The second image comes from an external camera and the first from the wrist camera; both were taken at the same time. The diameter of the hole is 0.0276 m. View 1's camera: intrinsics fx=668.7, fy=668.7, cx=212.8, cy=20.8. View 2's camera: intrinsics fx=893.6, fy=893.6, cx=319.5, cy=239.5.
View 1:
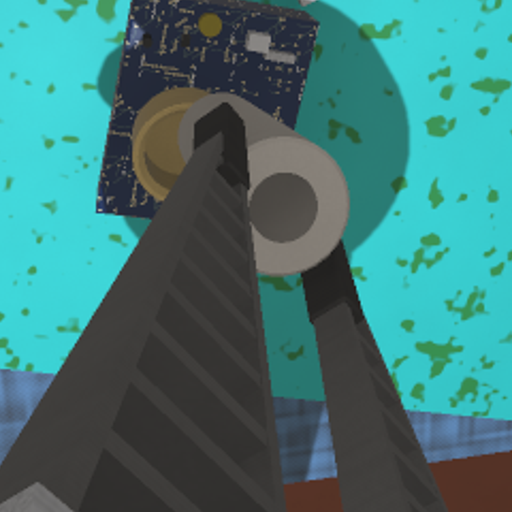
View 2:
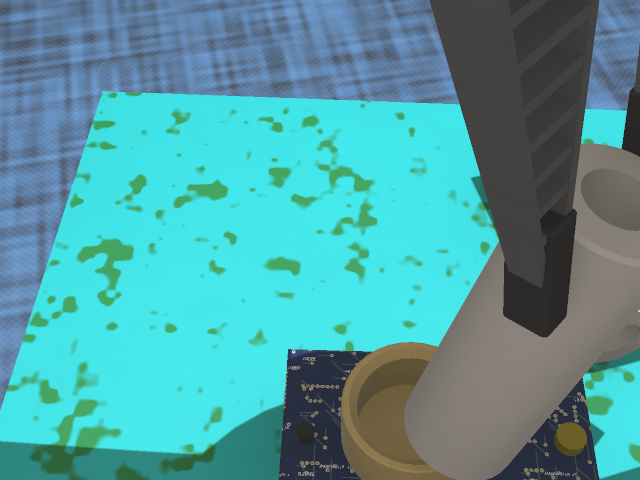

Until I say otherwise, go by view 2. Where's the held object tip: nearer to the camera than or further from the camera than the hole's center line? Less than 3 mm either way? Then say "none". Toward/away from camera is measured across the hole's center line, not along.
Nearer
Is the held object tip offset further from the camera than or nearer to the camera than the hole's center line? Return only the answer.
Nearer
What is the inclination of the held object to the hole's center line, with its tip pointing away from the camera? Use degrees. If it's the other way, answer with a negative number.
-4.4
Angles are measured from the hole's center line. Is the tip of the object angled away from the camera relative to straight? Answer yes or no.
no
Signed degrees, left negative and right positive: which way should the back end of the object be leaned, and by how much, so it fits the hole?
-12.0°
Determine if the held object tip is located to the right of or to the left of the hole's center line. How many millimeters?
12 mm right
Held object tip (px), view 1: [221, 136]
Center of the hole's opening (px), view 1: [188, 156]
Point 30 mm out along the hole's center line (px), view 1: [197, 201]
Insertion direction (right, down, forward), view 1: [-0.13, -0.22, 0.97]
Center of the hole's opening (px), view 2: [414, 403]
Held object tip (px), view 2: [460, 426]
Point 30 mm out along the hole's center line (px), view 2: [424, 336]
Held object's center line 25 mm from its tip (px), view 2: [499, 370]
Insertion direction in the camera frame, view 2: [0.01, 0.62, 0.78]
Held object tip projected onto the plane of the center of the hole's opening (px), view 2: [458, 435]
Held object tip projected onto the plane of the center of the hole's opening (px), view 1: [219, 130]
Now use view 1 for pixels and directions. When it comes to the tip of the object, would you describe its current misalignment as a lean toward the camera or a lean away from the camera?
Away
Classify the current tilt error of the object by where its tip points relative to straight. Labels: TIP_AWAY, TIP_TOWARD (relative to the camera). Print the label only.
TIP_AWAY
